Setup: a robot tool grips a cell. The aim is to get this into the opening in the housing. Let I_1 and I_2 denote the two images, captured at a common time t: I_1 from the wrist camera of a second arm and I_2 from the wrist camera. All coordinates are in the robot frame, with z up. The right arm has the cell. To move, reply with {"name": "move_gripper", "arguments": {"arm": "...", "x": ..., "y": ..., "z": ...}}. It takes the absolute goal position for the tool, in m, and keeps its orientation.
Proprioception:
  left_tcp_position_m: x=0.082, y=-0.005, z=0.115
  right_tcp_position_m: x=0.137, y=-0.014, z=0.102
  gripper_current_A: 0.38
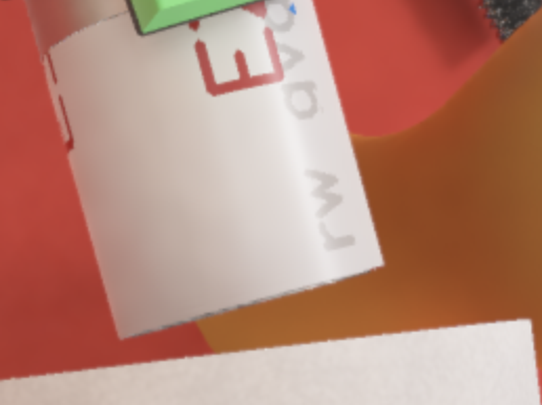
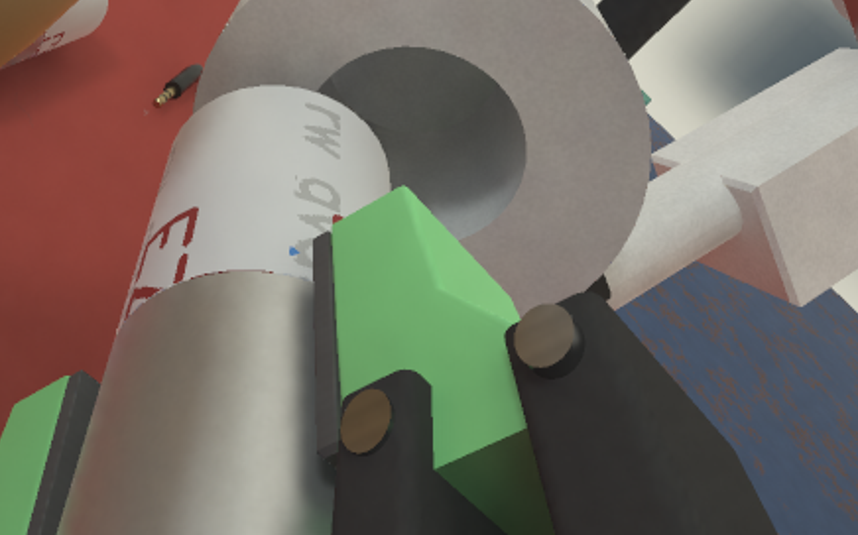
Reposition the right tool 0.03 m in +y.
{"name": "move_gripper", "arguments": {"arm": "right", "x": 0.137, "y": 0.016, "z": 0.102}}

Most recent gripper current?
0.38 A
